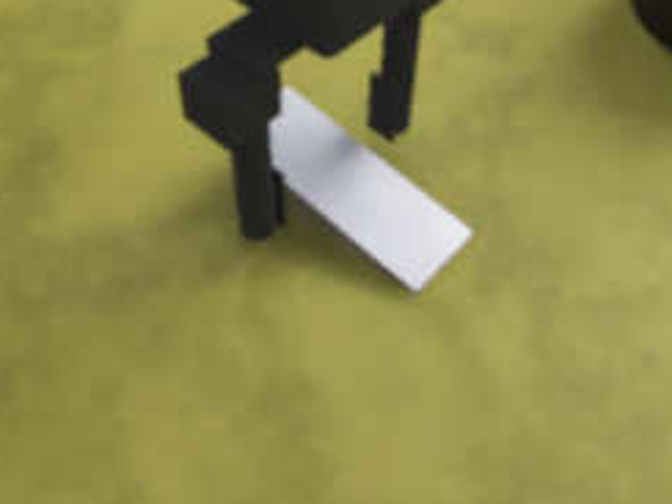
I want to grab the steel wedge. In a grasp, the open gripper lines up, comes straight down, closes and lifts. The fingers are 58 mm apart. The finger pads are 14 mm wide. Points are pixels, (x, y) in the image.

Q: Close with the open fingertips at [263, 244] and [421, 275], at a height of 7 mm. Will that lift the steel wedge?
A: No.
